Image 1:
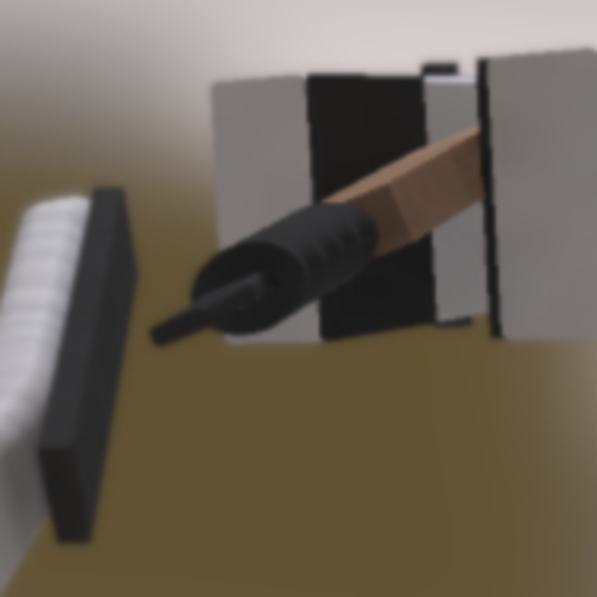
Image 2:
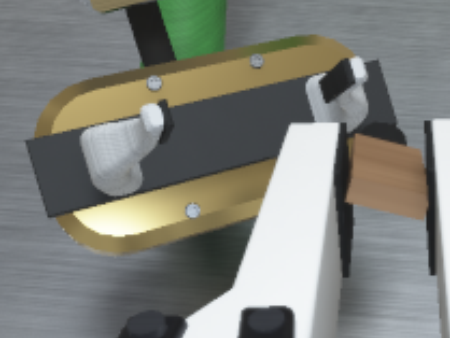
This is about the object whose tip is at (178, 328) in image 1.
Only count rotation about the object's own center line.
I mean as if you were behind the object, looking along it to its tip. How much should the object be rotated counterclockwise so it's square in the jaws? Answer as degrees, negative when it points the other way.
+17
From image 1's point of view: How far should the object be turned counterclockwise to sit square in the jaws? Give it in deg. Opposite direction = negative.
-17
